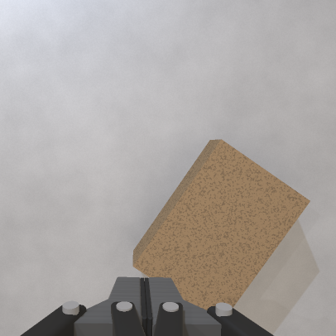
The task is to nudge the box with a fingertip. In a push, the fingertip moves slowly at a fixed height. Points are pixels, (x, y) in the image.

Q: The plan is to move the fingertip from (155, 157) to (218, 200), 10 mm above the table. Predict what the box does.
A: It slides, and turns clockwise by about 35° (seen from above).
